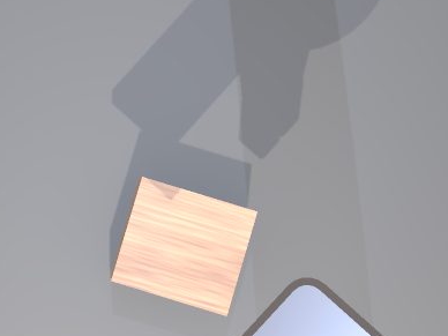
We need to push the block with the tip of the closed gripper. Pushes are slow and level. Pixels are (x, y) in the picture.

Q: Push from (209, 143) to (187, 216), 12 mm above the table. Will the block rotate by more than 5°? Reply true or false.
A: false
